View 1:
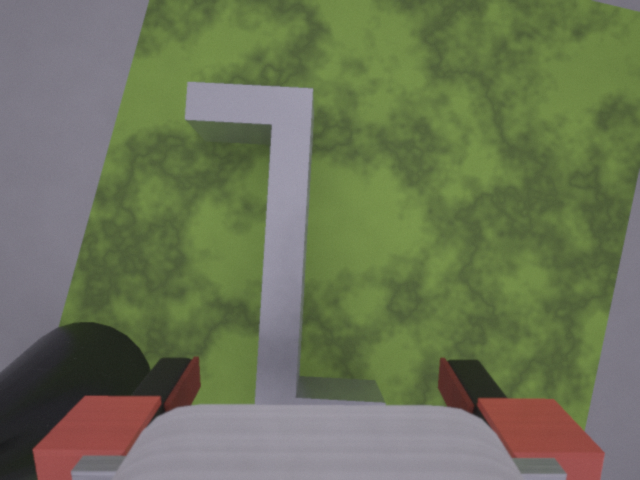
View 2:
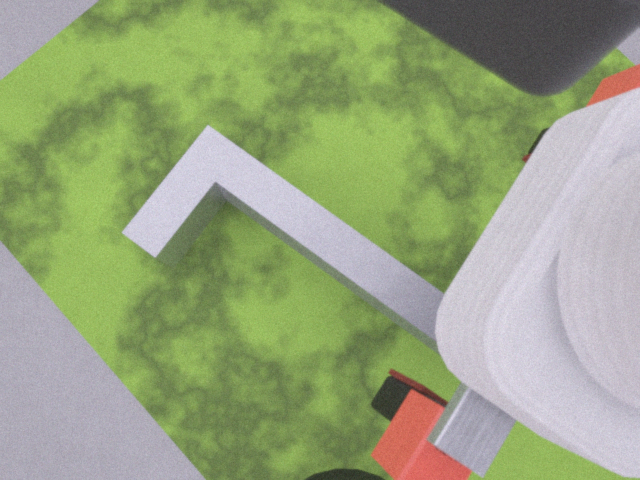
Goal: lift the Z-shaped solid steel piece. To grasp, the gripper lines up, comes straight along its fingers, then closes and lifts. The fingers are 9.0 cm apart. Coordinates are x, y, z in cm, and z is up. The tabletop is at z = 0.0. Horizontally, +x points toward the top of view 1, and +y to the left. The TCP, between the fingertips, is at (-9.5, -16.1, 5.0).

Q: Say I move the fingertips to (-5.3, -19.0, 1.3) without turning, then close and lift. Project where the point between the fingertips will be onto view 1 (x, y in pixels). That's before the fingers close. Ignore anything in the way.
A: (380, 262)

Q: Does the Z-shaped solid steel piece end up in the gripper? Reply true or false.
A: false

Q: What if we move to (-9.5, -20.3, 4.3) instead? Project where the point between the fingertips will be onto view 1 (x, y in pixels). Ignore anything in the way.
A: (425, 367)
